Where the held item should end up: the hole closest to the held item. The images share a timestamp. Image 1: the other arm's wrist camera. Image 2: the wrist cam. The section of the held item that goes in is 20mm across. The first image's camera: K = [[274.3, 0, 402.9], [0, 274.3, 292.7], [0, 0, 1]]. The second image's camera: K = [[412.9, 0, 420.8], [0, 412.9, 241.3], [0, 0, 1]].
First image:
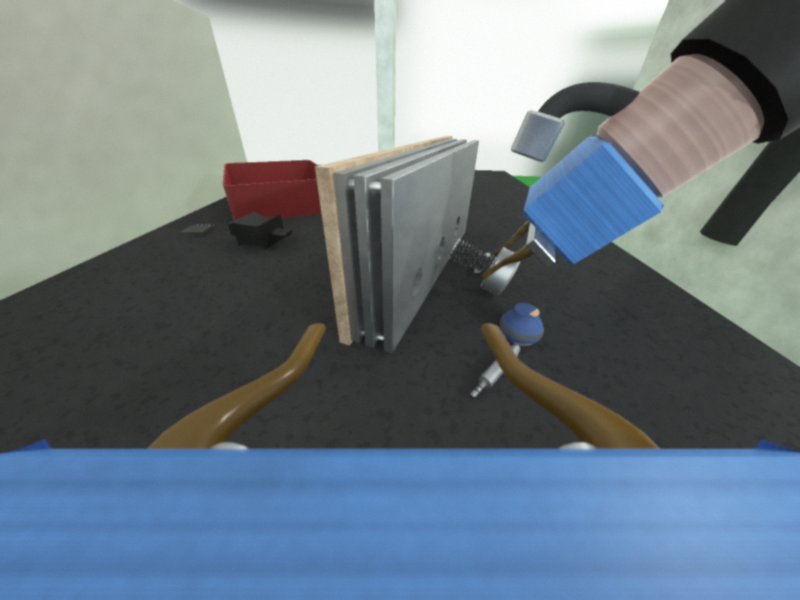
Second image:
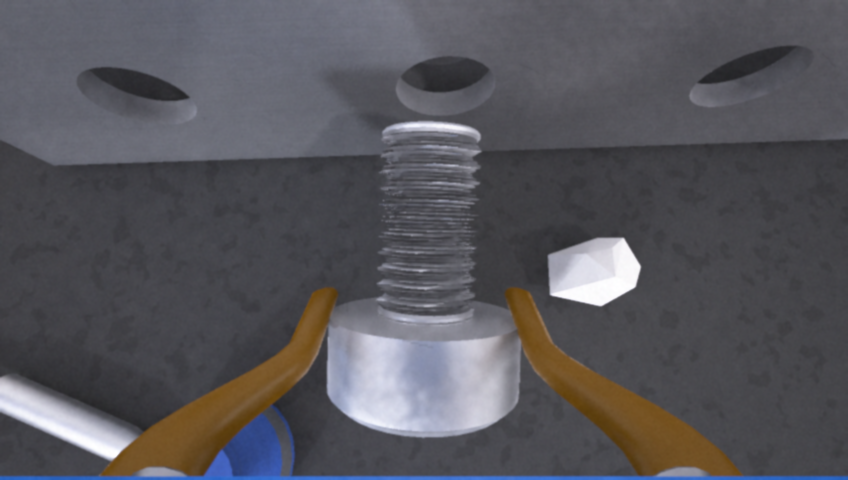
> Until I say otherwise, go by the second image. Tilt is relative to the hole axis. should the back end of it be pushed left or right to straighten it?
right
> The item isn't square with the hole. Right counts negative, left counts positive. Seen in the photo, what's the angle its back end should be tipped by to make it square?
-4.9°
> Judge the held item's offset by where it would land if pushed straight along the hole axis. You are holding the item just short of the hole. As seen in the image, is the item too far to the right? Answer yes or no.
No
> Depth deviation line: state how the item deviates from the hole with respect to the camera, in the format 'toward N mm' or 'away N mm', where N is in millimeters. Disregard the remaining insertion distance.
toward 4.1 mm
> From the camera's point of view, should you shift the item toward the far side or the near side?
The far side
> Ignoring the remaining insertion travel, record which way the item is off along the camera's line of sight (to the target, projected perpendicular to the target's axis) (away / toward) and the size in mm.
Toward, 4.1 mm
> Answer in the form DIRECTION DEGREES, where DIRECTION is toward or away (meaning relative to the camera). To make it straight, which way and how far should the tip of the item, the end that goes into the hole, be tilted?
away 16.4
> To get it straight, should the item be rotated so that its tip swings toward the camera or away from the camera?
Away from the camera
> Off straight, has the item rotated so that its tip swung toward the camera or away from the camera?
Toward the camera
